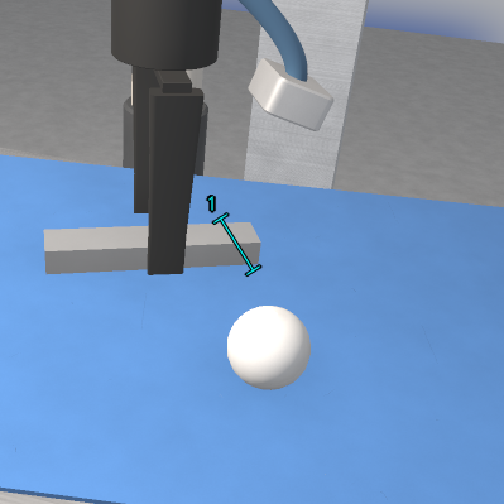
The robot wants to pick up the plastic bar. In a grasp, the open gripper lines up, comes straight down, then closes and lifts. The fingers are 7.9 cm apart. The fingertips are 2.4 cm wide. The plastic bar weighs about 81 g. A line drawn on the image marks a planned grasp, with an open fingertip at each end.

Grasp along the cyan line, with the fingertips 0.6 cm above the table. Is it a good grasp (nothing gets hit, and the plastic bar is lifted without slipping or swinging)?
Yes
